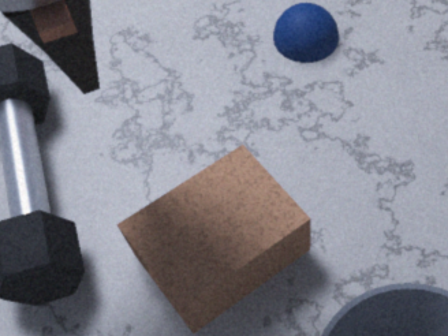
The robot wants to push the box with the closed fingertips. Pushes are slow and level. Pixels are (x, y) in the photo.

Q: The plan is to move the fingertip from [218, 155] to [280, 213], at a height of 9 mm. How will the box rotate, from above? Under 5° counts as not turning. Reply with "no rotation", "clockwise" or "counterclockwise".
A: clockwise
